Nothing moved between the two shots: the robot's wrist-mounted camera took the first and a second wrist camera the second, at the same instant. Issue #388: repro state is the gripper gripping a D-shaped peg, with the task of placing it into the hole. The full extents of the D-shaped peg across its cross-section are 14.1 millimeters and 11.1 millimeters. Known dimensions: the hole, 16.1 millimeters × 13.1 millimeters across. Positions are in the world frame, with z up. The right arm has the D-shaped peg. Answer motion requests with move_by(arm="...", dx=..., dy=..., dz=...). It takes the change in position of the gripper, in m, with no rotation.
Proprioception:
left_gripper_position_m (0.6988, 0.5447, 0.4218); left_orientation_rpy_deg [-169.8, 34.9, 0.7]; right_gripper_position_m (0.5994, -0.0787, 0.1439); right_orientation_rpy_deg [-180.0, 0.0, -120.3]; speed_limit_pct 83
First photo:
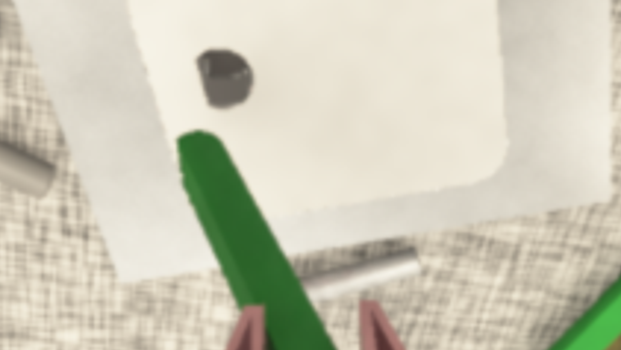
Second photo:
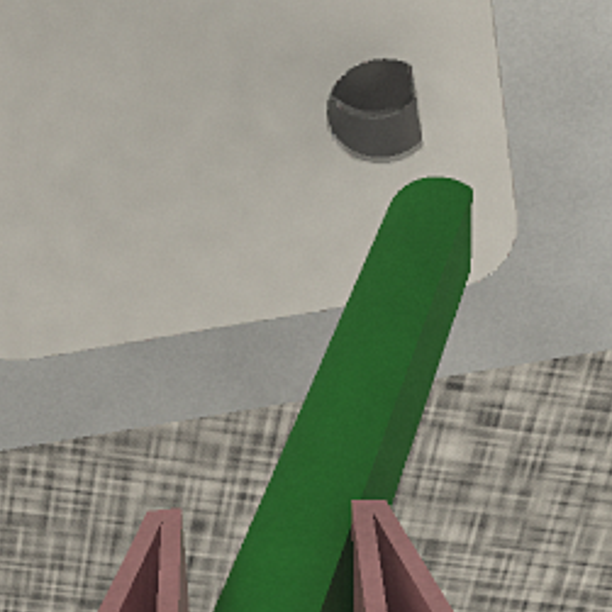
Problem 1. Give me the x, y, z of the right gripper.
(0.5994, -0.0787, 0.1439)
